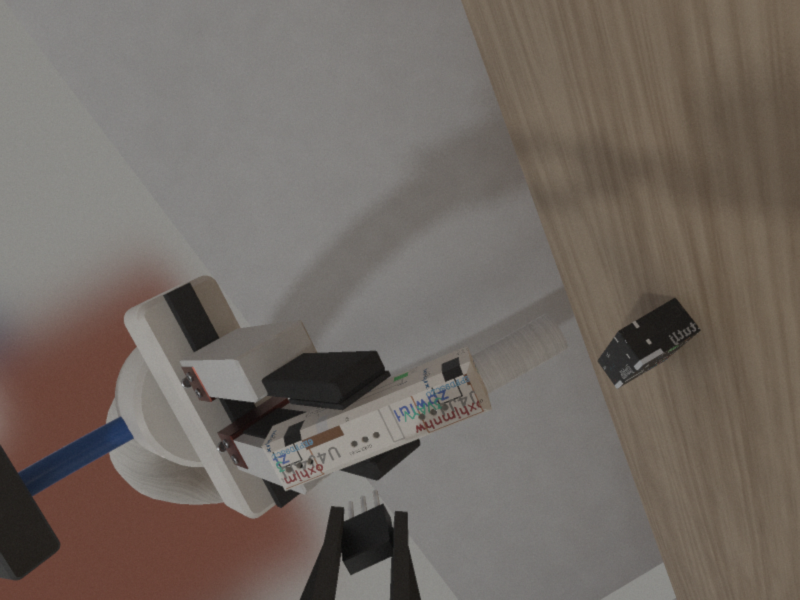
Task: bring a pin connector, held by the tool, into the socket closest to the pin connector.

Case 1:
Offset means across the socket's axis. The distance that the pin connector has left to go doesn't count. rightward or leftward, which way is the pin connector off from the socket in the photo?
rightward
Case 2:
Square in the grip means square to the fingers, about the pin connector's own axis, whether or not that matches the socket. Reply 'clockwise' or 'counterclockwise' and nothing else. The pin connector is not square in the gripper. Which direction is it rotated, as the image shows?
counterclockwise
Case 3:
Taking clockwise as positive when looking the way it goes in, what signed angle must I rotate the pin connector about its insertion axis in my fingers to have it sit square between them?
28°
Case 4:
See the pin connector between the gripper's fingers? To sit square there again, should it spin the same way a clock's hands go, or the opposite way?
It should spin the same way as a clock's hands, by 28°.
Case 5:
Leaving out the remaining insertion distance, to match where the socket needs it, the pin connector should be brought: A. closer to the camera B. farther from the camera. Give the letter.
A
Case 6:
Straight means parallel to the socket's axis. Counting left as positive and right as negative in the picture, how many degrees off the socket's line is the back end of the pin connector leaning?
-10°
